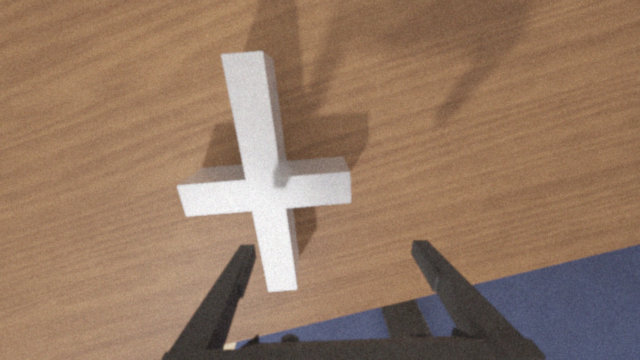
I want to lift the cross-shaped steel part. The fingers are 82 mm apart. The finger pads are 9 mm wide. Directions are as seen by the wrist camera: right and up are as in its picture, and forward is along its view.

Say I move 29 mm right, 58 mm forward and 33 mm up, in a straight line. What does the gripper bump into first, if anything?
The cross-shaped steel part
